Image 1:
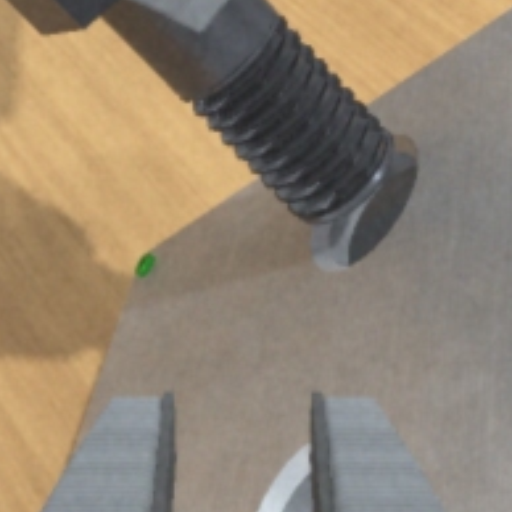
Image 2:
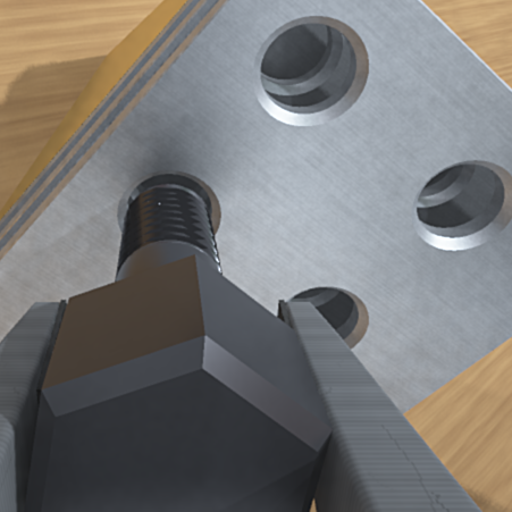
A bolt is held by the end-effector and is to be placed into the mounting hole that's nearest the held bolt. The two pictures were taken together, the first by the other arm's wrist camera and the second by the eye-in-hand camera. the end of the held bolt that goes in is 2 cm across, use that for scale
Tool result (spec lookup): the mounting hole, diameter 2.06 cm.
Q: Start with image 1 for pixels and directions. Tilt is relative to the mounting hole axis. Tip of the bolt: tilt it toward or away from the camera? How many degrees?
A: Toward, 2°
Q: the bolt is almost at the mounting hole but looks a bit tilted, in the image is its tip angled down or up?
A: its tip is angled down.
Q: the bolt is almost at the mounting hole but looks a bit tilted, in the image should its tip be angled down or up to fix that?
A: its tip should be angled up.
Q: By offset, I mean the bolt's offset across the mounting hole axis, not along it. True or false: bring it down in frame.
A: True
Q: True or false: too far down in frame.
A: False
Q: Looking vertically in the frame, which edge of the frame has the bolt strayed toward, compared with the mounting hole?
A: The top edge
